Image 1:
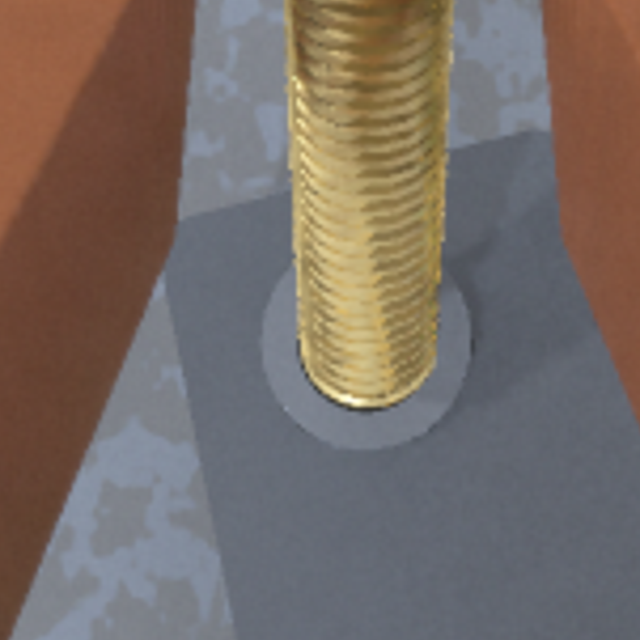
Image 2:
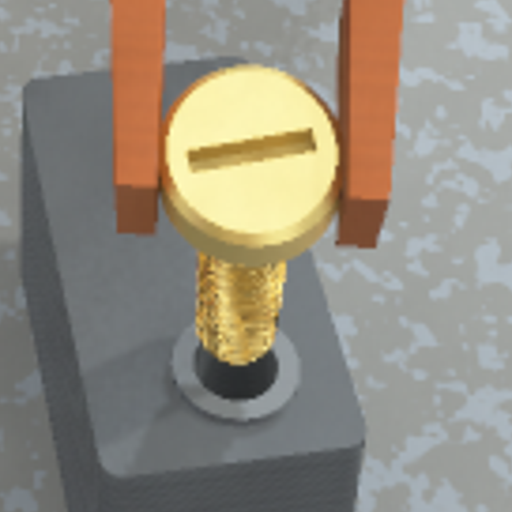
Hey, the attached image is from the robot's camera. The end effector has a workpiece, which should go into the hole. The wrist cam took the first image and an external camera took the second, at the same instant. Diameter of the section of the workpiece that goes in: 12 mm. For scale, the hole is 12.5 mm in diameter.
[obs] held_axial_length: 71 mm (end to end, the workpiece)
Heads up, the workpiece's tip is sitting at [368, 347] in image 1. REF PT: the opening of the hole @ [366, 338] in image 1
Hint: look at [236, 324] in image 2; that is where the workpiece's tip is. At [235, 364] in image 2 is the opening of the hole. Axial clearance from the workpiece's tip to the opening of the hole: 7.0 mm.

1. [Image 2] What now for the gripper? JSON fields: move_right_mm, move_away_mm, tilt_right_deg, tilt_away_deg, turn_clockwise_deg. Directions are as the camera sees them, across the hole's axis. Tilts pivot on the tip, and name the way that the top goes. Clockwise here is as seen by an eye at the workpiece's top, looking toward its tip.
{"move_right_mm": 0.5, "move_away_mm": -1.7, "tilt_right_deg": 0, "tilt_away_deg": 21, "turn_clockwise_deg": 0}
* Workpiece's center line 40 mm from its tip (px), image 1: [368, 59]
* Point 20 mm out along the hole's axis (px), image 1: [360, 299]
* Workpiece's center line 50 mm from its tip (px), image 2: [246, 209]
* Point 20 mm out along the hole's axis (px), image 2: [243, 277]
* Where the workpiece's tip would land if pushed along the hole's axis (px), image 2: [233, 354]
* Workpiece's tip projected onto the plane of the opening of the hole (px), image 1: [370, 359]
